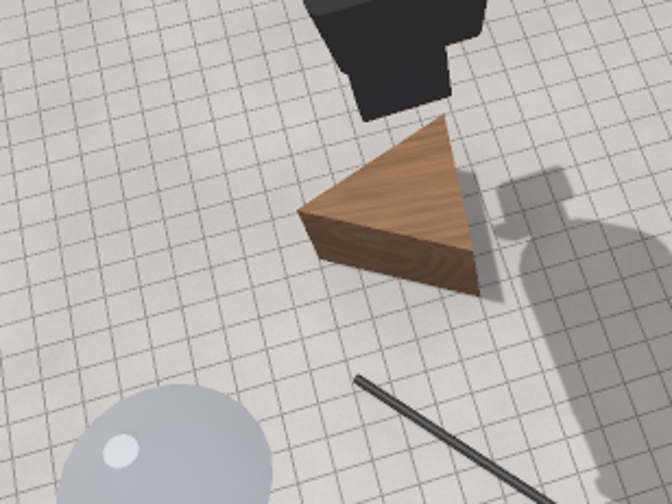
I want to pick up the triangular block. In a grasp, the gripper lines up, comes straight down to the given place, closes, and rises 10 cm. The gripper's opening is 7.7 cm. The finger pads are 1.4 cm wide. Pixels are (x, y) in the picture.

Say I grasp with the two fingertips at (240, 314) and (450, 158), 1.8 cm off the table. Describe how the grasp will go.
A finger hits the triangular block on the way in.
